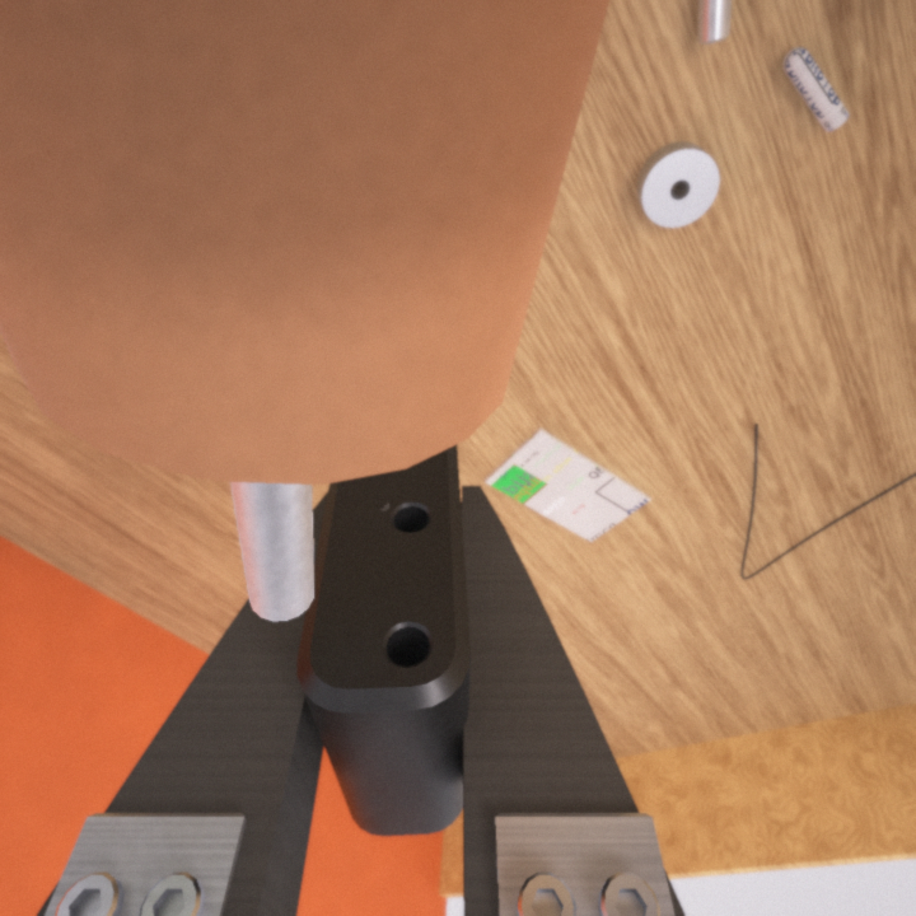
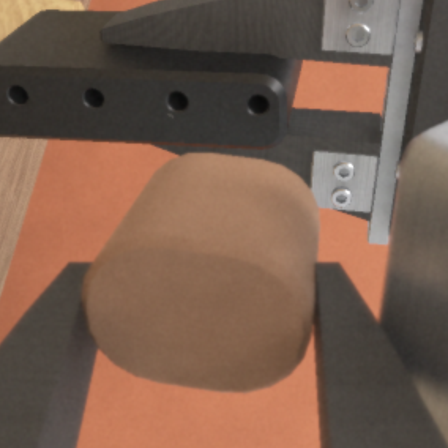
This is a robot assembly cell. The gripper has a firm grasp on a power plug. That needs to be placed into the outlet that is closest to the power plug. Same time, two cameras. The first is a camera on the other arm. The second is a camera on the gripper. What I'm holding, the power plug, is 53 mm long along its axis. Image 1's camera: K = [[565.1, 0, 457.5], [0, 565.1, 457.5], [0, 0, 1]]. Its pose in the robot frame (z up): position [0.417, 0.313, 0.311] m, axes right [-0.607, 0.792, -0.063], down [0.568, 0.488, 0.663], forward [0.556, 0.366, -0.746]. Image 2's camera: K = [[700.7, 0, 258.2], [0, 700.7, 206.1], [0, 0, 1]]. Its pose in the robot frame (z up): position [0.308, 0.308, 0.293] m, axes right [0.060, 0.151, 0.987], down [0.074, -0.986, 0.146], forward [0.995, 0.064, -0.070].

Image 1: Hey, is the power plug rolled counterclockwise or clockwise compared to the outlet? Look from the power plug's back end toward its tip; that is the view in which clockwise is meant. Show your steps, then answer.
Across its tip, its midline runs from (289, 495) to (340, 503)
Matched to the outlet, that would run from (289, 497) to (340, 501)
So it's rolled about 5° clockwise
So: Clockwise

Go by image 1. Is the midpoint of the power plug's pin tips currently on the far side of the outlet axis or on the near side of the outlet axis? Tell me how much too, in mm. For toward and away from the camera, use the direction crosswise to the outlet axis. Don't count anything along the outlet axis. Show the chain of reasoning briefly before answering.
Image 1: tip at (315, 499), outlet at (409, 574)
Image 2: tip at (243, 180), outlet at (217, 103)
Let g be the gap along the axis, d the offset away from image 1's camera, and s the offset to the right in image 1
s ≈ -8.0 mm
In image 1 it looks 6.9 mm out along the axis: 0.6 g + 0.79 d + 0.07 s = 6.9
In image 2 it looks 11.4 mm across the axis (right is positive): -0.81 d - 0.58 s = 11.4
Solving: g = 23.4 mm, d = -8.3 mm
So: Near side, 8.3 mm

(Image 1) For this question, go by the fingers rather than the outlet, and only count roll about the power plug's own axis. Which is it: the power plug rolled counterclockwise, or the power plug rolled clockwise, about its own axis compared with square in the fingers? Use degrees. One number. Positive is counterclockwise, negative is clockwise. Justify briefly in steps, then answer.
Across its tip, its midline runs from (289, 495) to (340, 503)
Square in the fingers, that would run from (289, 497) to (340, 501)
So it's rolled about 6° clockwise
So: -6

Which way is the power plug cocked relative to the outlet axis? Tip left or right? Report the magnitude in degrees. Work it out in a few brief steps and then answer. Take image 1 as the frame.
Tip at (315, 499)
30 mm back along its center line: (306, 71)
If it were straight, that would be at (209, 59)
The difference has a component of 96.4 px right
At about 21.78 px/mm, that's 96.4 / 21.78 = 4.4 mm
Its back end leans asin(4.4 / 30) = 8° that way, so its tip points left
So: Left, 8°

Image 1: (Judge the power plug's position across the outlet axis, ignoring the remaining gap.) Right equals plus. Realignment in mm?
8.0 mm

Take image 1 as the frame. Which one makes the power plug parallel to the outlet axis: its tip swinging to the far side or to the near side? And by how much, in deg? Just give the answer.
Near side, 3°

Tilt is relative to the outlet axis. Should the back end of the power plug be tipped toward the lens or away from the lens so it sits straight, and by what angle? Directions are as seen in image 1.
Away from the lens, 3°
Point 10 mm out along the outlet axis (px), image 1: (404, 519)
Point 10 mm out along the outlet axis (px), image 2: (208, 122)
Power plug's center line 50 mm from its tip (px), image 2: (197, 311)
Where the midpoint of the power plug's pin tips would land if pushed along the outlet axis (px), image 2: (259, 129)
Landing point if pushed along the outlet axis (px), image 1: (350, 647)

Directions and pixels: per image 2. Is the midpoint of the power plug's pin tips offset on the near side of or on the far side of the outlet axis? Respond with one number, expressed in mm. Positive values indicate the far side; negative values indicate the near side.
2.5

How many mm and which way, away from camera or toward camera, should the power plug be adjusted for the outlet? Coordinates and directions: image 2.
2.5 mm toward the camera.
